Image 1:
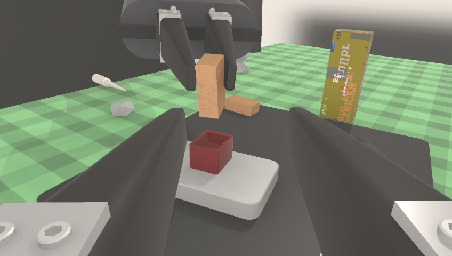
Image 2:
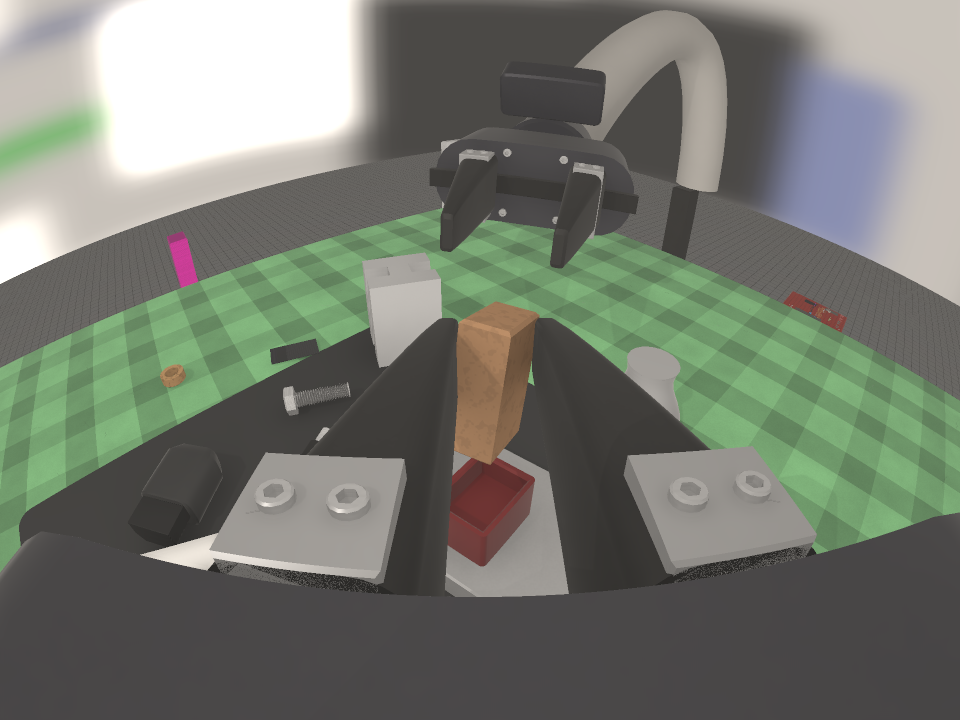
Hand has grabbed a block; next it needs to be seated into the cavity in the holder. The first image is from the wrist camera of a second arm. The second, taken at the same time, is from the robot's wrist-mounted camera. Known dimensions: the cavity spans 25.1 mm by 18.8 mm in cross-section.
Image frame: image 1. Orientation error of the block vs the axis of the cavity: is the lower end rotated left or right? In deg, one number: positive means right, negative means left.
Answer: 3.7

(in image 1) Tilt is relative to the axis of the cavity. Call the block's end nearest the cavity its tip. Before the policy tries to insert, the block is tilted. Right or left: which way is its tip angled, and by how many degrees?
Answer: Right, 3.7 degrees

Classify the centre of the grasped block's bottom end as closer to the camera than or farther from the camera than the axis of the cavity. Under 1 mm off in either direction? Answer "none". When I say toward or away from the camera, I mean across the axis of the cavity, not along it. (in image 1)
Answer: none

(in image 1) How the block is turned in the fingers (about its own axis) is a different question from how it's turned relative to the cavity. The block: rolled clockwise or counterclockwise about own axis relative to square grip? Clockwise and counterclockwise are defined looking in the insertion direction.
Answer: clockwise

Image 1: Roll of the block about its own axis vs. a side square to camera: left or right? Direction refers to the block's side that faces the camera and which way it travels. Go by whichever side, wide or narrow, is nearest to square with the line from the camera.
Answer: left

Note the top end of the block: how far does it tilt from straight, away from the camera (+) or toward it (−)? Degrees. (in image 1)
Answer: -11.2°

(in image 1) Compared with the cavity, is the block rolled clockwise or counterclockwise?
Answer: counterclockwise

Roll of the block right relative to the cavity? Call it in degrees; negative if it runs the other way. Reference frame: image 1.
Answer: 9.6
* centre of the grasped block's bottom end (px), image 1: [212, 111]
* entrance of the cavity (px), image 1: [212, 139]
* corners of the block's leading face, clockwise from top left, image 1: [208, 103], [223, 105], [217, 118], [200, 116]
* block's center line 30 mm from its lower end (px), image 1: [210, 72]
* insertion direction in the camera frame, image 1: [-0.04, 0.91, 0.41]
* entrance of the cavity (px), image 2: [482, 490]
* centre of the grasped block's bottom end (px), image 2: [483, 441]
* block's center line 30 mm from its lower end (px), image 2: [497, 347]
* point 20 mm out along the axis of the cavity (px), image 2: [483, 448]
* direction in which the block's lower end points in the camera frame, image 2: [-0.12, 0.90, 0.41]
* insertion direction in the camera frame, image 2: [-0.02, 0.82, 0.57]
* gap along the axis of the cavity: 23.0 mm
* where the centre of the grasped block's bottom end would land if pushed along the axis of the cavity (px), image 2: [482, 490]
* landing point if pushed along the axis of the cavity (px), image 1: [212, 139]
